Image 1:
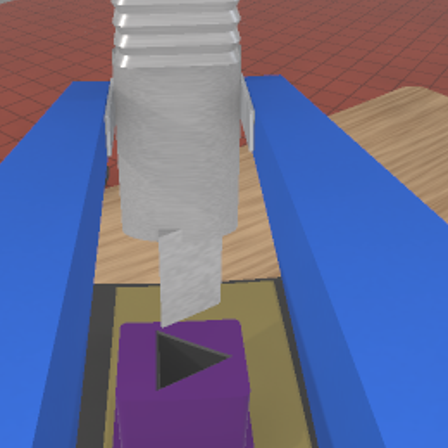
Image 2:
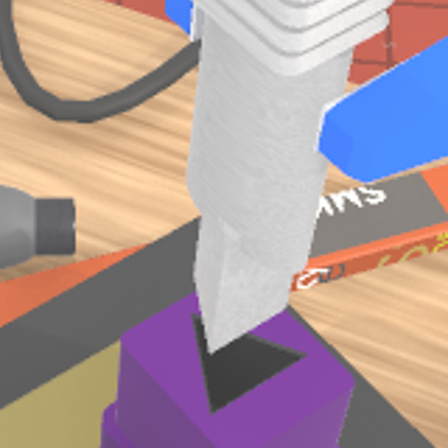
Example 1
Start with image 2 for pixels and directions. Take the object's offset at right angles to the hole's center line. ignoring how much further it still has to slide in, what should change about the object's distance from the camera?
make it farther

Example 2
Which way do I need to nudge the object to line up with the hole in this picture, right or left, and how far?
Right, 2.0 mm
